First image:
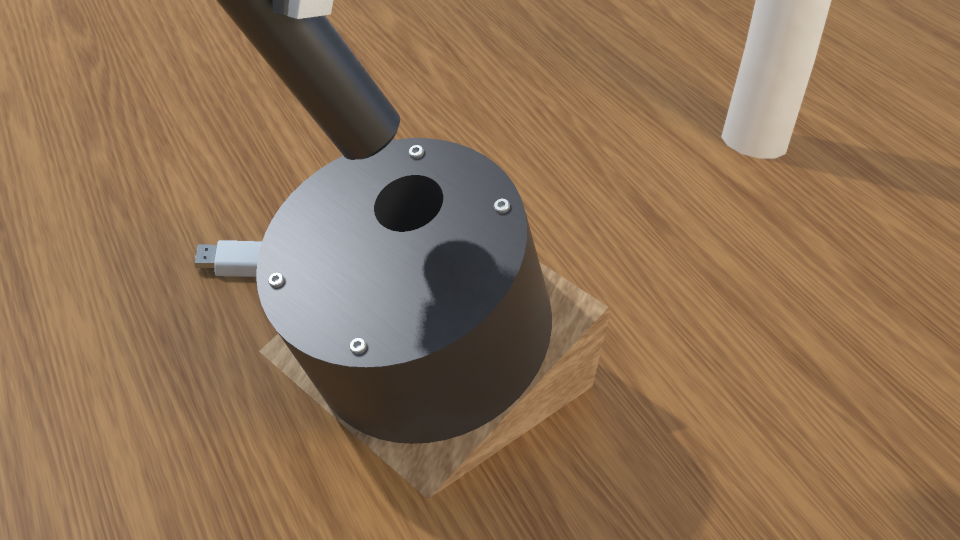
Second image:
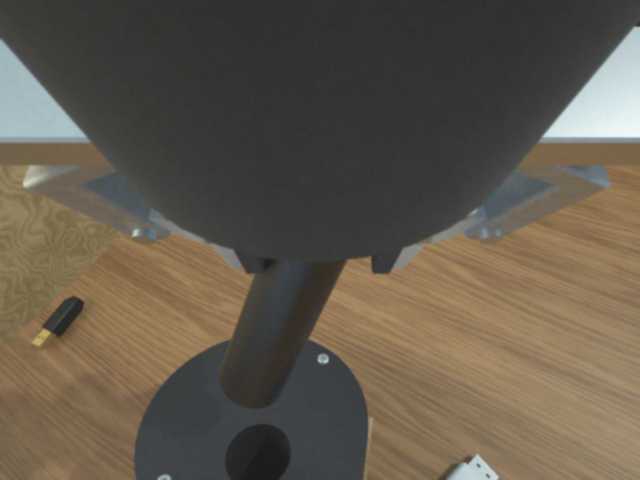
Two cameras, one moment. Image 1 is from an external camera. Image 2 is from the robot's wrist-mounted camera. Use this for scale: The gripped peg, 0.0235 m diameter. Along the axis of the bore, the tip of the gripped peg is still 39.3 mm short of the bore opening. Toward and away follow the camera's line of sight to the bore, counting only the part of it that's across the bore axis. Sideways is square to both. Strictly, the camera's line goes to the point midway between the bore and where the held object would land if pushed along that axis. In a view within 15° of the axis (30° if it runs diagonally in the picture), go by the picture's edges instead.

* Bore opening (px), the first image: (408, 202)
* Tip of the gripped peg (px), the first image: (374, 138)
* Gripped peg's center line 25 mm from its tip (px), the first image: (331, 84)
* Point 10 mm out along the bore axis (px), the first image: (401, 185)
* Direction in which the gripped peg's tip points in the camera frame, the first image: [0.49, 0.63, 0.60]
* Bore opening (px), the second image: (258, 454)
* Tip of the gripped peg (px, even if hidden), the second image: (250, 382)
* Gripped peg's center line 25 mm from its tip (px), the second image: (271, 333)
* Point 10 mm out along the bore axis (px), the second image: (256, 439)
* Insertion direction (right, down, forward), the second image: [0.00, 0.87, 0.49]
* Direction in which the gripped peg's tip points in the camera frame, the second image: [-0.36, 0.82, 0.45]
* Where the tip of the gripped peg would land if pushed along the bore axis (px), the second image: (259, 446)
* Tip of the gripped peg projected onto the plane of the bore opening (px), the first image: (404, 209)

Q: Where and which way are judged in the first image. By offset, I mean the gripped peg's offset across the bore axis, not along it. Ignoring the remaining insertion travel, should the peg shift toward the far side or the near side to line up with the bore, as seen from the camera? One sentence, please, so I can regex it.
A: It should shift toward the far side.

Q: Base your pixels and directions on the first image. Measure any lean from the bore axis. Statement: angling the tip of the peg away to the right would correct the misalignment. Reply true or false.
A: false

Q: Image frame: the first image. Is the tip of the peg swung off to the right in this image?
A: Yes.

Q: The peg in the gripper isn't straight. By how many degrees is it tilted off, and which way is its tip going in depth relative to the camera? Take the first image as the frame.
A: 16°, tip toward the camera

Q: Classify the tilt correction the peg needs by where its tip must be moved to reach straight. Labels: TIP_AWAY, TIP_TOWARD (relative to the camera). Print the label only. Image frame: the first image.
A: TIP_AWAY

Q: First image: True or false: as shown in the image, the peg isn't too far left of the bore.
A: False

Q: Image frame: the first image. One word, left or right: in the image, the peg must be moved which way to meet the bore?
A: right
